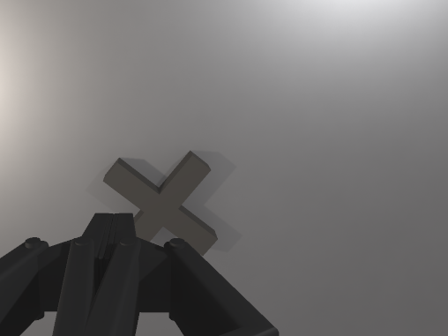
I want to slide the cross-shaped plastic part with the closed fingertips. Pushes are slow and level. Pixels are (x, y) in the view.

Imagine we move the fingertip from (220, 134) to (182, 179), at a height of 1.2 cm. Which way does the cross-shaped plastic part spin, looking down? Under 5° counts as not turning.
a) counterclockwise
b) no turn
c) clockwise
b
